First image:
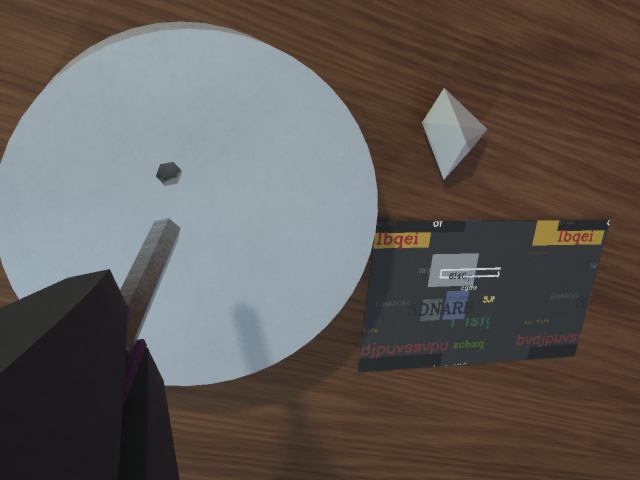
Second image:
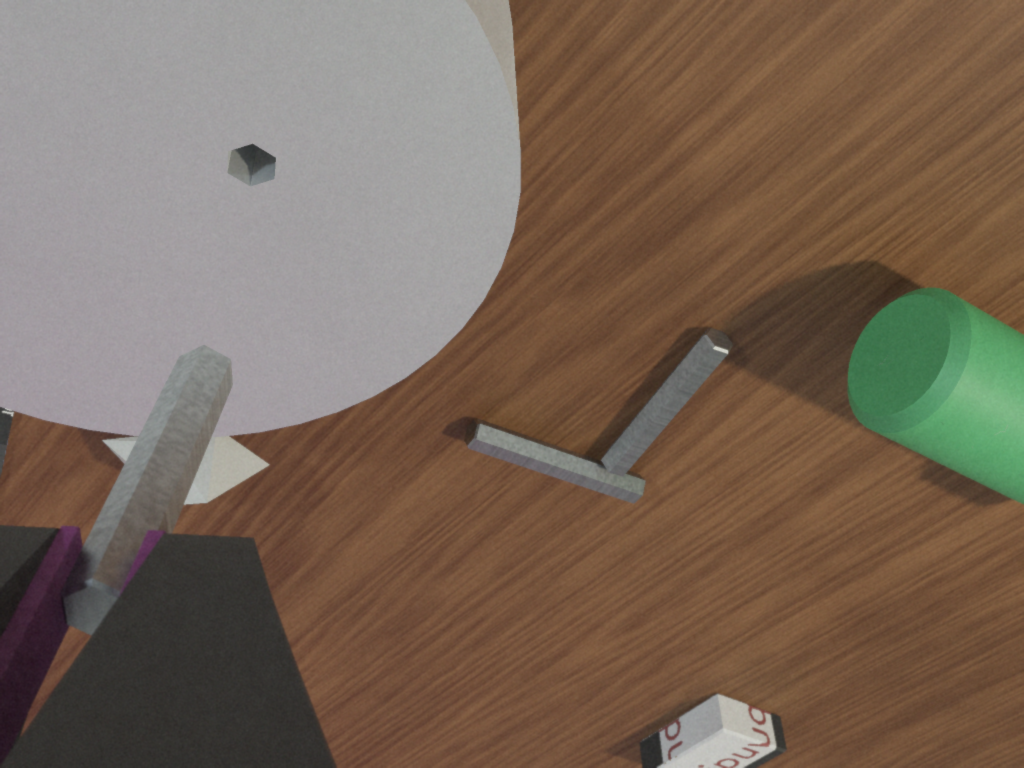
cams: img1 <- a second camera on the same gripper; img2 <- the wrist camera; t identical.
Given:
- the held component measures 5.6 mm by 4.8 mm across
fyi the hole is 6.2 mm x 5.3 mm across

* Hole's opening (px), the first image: [169, 173]
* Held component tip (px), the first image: [166, 230]
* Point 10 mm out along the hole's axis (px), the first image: [171, 186]
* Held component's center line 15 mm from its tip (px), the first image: [146, 274]
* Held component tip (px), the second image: [206, 369]
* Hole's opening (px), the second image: [251, 165]
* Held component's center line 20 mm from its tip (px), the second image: [151, 491]
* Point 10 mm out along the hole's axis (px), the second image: [241, 222]
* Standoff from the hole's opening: 34.0 mm
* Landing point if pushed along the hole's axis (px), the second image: [245, 148]
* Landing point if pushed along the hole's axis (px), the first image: [160, 178]
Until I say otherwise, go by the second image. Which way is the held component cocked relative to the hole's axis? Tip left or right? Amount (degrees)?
7° right
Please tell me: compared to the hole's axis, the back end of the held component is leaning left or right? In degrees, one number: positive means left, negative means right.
7
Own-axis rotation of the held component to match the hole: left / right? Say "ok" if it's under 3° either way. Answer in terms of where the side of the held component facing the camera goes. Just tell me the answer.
Right
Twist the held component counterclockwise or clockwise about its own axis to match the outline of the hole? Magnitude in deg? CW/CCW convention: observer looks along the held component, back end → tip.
8° clockwise
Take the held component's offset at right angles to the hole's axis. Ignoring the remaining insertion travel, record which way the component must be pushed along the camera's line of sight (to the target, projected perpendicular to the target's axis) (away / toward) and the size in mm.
Away, 2.2 mm
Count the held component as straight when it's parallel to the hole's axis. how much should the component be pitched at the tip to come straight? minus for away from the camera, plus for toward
+16°
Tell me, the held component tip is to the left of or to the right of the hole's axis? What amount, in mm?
0.9 mm left
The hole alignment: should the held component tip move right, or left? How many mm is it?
0.9 mm right
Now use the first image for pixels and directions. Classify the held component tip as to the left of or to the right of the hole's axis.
Left
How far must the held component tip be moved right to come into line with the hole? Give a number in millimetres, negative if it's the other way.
2.2
